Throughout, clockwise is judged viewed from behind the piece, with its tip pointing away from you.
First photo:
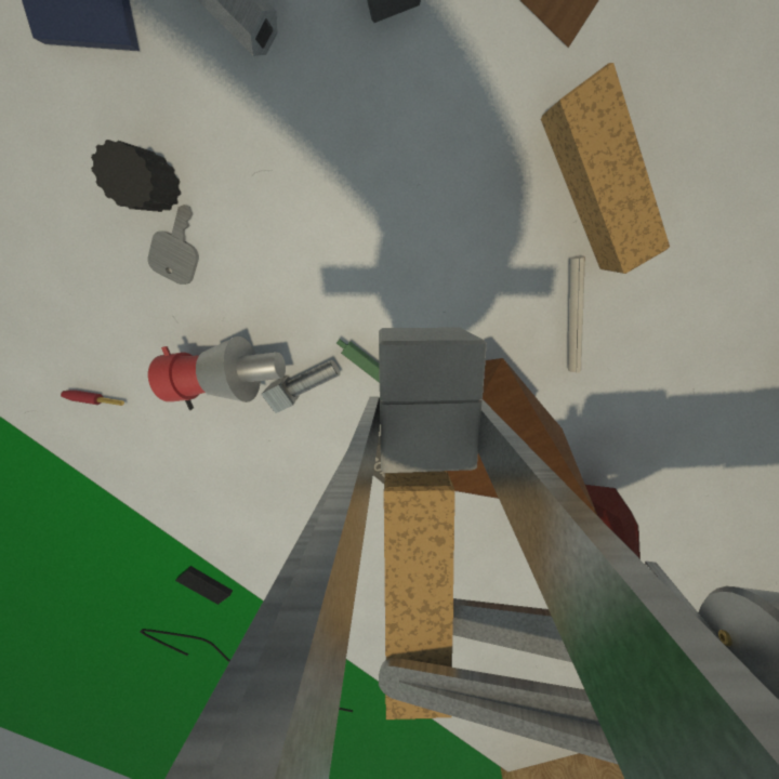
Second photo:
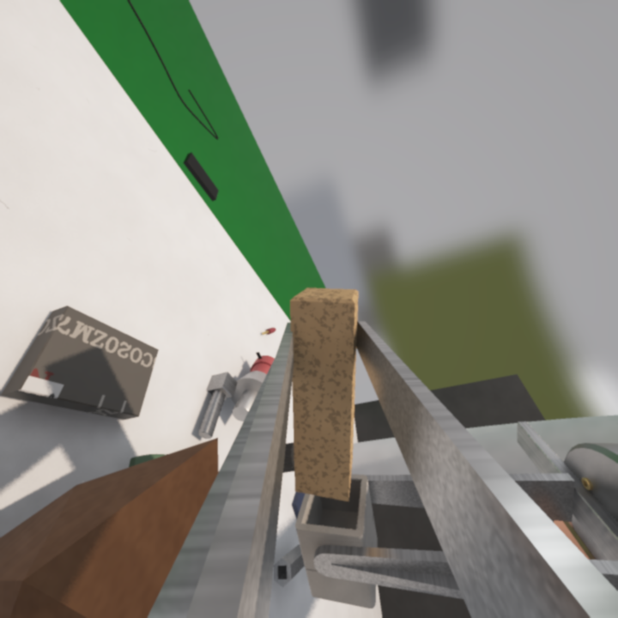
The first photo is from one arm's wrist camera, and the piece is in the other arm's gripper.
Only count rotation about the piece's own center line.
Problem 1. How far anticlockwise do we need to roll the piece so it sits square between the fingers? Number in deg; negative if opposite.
+14
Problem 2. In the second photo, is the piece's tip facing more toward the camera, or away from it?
Away
